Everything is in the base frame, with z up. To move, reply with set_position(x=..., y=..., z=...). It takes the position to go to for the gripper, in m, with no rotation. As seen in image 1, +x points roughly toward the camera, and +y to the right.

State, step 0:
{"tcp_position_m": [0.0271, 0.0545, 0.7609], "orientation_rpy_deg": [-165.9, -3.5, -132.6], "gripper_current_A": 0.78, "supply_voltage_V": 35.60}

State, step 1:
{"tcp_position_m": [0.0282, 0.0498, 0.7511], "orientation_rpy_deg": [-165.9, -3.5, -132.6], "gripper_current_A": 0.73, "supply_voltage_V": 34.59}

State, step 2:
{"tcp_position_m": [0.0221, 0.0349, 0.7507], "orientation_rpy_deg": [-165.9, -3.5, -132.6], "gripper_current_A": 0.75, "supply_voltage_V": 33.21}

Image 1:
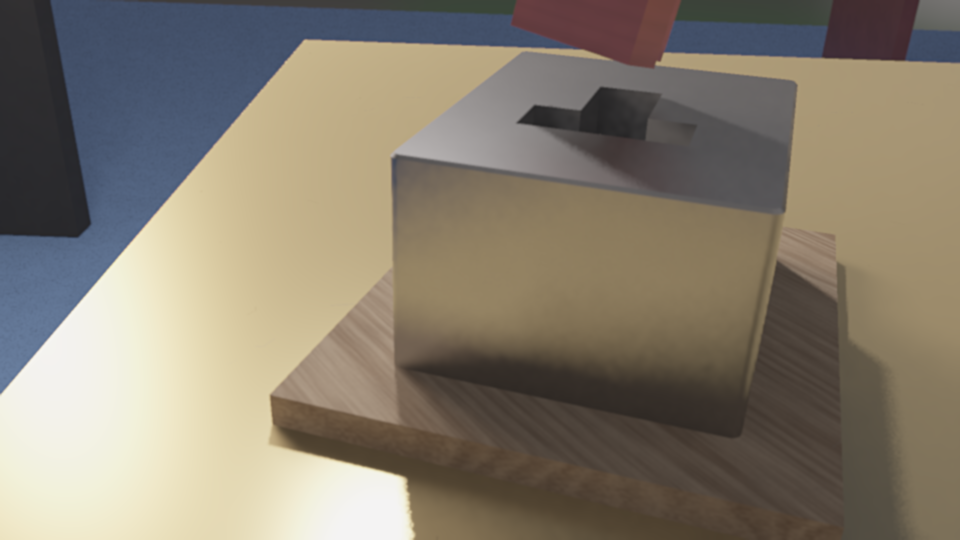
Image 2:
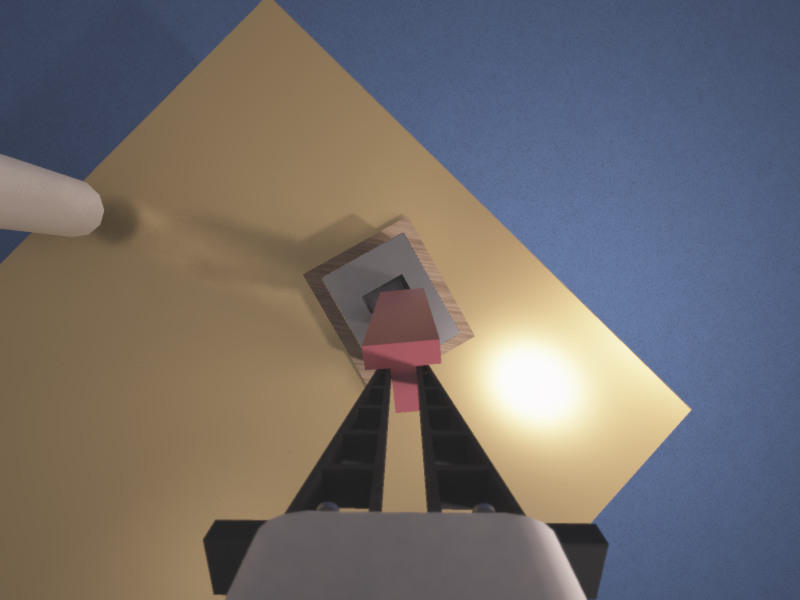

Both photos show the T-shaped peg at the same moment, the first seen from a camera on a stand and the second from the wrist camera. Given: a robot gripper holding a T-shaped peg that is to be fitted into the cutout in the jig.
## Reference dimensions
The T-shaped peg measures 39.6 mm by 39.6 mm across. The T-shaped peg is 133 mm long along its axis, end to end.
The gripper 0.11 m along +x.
set_position(x=0.1321, y=0.0349, z=0.7507)
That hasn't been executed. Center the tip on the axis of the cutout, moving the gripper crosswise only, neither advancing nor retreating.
set_position(x=0.0319, y=0.0388, z=0.7507)
